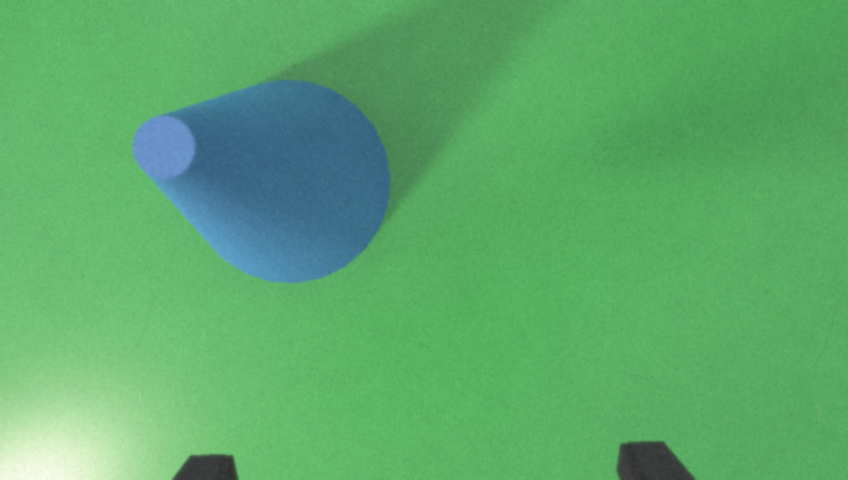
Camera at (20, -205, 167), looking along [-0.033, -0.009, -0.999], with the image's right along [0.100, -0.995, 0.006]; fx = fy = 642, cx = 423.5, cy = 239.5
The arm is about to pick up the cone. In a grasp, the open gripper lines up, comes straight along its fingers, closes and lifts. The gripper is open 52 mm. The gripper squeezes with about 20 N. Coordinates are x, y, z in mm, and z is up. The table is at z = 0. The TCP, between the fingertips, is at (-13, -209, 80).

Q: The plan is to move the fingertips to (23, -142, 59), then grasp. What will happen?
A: A finger hits the cone on the way in.

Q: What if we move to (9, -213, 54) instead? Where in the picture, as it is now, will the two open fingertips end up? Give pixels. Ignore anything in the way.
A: (312, 288) and (608, 280)

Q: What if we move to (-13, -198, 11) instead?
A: (272, 353) and (485, 347)

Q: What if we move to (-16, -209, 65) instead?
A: (262, 451) and (585, 441)

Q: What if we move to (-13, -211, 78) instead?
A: (257, 463) and (628, 451)

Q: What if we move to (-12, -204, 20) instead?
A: (289, 360) and (515, 353)
